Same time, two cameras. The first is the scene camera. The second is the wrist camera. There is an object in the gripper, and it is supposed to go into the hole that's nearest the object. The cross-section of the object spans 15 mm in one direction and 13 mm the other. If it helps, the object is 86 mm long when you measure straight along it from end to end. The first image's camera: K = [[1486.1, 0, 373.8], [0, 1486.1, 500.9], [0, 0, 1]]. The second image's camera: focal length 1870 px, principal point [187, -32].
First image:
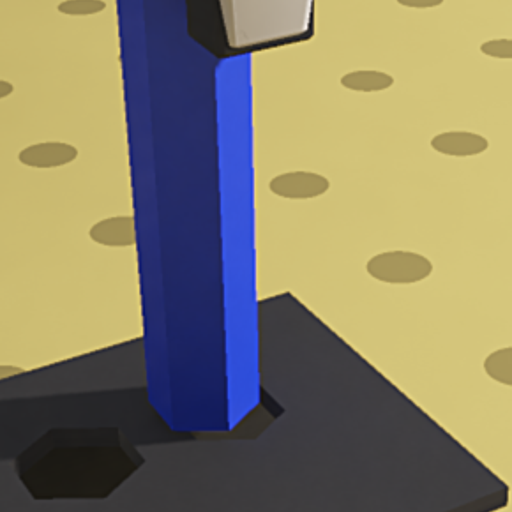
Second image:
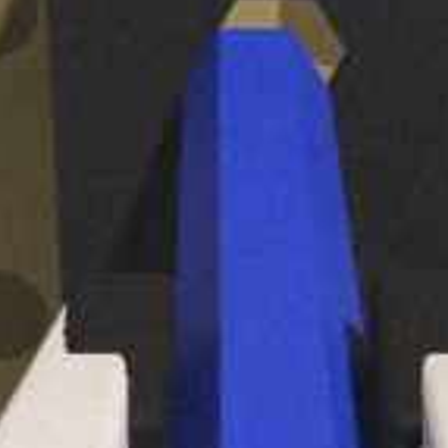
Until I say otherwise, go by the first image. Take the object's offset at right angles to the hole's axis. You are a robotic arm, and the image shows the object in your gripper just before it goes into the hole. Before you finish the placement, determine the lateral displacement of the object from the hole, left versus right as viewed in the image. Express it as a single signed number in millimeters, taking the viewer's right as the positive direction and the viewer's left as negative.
-3.3 mm
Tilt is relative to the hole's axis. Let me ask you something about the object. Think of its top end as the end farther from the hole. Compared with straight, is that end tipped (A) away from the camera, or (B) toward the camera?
B
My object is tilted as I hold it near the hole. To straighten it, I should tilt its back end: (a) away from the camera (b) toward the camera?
a
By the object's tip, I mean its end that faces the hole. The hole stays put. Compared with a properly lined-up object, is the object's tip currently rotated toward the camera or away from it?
The tip is rotated 3° away from the camera.
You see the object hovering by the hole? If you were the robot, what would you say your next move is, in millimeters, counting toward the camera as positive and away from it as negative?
+0.8 mm
